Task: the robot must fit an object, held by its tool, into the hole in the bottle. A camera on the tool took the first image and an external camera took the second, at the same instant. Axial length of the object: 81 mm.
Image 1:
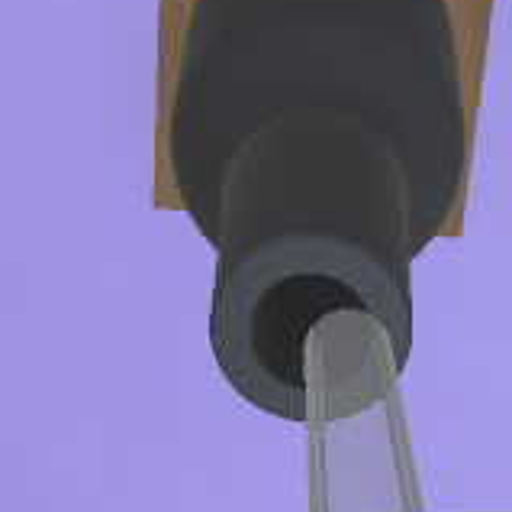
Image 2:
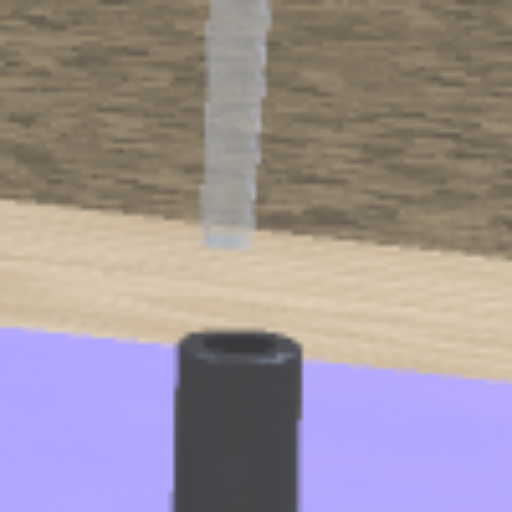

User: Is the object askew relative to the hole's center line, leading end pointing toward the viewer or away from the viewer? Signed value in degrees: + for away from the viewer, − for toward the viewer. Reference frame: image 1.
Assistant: 0.2
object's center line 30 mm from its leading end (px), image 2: [238, 21]
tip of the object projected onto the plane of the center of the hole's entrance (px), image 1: [348, 281]
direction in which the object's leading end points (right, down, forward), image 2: [-0.05, 1.00, 0.01]
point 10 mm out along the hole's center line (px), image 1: [309, 390]
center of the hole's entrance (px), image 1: [311, 332]
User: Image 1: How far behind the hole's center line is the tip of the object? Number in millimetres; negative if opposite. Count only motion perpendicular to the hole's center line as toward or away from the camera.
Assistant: -4.5
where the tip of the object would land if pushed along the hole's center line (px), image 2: [224, 334]
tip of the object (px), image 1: [347, 350]
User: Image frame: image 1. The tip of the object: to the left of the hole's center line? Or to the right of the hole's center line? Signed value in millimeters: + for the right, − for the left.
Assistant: 2.9
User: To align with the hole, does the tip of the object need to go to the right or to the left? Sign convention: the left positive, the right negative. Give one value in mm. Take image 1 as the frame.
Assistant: 2.9
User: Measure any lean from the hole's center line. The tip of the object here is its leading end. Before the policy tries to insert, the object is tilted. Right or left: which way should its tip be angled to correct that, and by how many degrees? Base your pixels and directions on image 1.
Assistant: Right, 3.2 degrees
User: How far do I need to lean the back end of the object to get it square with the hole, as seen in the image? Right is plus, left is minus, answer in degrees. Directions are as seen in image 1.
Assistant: -3.2°
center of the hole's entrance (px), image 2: [239, 344]
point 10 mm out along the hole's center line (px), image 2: [241, 269]
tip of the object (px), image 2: [226, 244]
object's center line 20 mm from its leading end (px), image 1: [363, 484]
